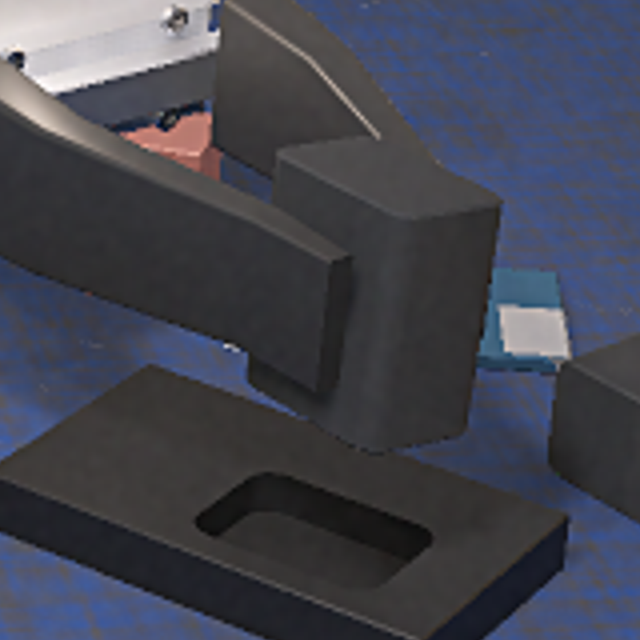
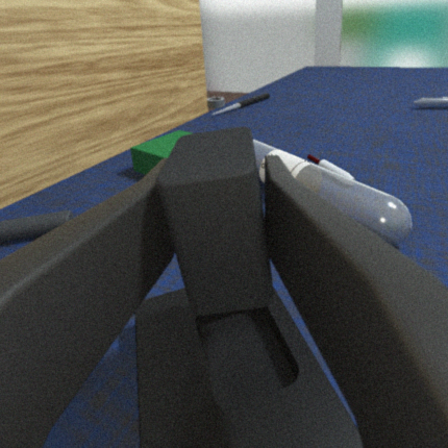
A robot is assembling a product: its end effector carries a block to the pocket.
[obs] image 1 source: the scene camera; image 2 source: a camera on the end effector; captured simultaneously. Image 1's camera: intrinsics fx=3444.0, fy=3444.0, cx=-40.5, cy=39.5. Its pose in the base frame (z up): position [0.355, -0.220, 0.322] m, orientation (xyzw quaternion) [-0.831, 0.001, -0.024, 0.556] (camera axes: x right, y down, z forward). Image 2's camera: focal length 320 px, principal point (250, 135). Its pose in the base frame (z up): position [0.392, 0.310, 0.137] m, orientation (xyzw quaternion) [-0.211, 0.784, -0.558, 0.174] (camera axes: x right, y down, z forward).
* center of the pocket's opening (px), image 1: (313, 529)
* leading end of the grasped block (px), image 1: (354, 407)
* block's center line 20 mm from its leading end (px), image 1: (372, 287)
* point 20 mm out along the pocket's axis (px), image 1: (323, 418)
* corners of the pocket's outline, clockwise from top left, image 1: (182, 525), (263, 466), (444, 534), (367, 597)
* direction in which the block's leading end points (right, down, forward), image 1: [-0.10, 0.95, 0.30]
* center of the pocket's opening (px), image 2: (242, 341)
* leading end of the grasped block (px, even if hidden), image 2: (233, 267)
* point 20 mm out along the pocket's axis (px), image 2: (239, 289)
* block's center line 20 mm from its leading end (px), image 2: (222, 210)
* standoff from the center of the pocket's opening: 24 mm
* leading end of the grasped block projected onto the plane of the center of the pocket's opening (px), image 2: (237, 327)
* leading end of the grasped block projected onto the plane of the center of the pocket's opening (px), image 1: (342, 540)
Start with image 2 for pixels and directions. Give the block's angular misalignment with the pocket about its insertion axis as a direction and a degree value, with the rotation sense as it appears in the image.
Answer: clockwise 19 deg
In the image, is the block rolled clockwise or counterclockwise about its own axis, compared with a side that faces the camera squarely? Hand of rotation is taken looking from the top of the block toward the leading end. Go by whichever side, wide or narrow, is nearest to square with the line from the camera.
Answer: clockwise
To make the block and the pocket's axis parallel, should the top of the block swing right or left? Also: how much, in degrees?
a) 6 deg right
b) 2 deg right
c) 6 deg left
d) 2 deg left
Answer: a
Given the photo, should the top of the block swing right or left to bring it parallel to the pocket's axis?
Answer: right
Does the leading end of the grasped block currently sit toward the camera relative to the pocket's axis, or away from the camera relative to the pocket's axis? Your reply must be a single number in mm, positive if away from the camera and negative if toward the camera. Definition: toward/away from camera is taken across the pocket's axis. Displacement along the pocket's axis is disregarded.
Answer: +5
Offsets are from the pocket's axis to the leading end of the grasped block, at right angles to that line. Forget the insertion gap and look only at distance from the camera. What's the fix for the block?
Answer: Move it toward the camera.
